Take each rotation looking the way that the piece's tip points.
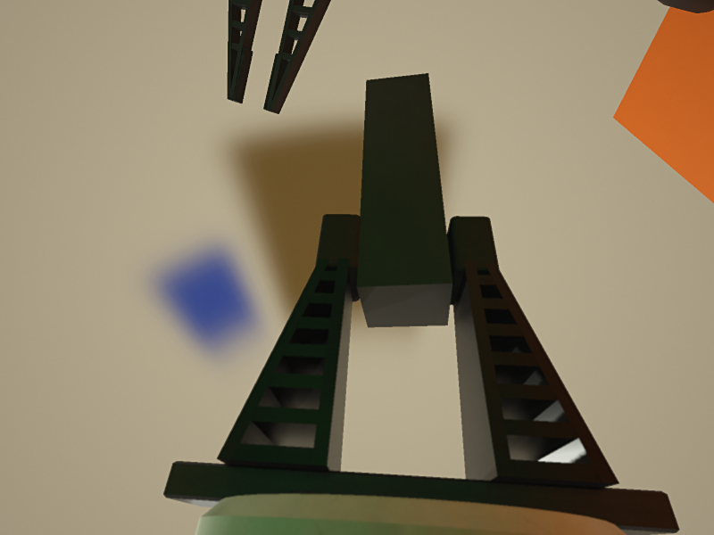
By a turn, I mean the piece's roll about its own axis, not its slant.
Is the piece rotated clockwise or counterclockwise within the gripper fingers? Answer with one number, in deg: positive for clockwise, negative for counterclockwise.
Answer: -5.5
